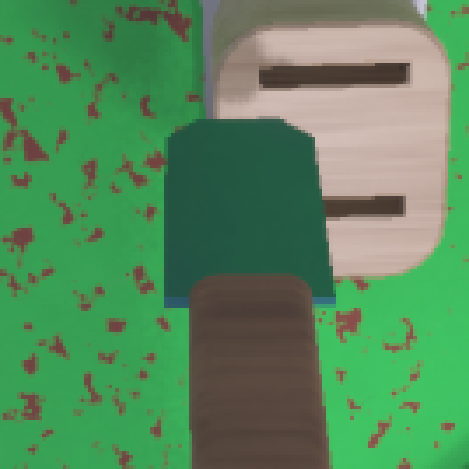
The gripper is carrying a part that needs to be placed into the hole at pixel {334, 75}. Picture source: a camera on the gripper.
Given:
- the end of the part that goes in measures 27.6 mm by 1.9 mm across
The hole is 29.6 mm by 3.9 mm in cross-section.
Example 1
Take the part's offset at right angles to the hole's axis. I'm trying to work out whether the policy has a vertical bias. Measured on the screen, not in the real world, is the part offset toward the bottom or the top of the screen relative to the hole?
Bottom
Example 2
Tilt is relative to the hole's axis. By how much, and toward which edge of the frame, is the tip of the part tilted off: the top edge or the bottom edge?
14° toward the top edge
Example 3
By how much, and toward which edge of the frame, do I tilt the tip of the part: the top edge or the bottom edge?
14° toward the bottom edge
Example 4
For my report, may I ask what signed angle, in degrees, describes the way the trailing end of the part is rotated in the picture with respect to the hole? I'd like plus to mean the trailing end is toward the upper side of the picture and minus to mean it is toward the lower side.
-14°
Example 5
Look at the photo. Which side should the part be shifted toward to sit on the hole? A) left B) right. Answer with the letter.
B
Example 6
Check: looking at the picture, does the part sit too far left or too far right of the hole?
Too far left
